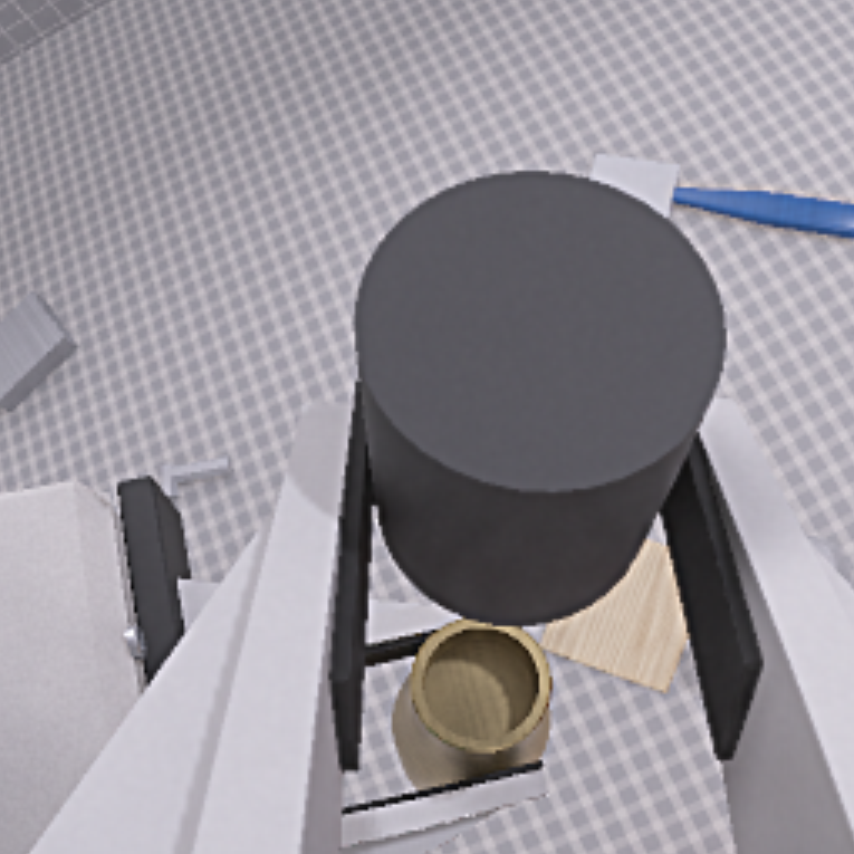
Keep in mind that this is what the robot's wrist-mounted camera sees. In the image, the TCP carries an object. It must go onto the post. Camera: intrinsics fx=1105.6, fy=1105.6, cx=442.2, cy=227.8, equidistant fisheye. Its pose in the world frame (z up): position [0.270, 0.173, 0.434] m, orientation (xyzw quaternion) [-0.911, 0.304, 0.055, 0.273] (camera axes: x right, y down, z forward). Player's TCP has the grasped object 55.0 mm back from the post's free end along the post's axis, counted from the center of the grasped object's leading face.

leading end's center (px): (513, 496)
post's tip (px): (481, 683)
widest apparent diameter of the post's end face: 143 px
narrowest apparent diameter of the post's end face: 136 px
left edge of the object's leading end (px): (376, 496)
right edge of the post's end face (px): (552, 681)
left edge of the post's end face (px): (409, 683)
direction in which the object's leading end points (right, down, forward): [0.00, 0.59, 0.81]
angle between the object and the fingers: 64 degrees
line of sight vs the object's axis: 23 degrees
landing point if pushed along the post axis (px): (485, 633)
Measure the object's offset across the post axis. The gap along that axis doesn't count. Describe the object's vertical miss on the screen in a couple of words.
Too far up
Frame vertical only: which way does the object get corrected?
Toward the bottom
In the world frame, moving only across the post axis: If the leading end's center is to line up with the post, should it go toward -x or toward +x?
-x
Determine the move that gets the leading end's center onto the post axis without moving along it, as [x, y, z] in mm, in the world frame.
[-3.9, -5.2, 0.6]
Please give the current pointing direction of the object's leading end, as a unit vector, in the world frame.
[-0.30, 0.04, -0.95]
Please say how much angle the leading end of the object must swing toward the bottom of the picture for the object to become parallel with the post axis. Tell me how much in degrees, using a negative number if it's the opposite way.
-3
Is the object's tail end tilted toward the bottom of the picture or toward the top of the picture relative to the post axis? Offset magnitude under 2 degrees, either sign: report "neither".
up
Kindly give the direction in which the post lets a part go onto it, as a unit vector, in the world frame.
[-0.27, 0.09, -0.96]
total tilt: 3 degrees
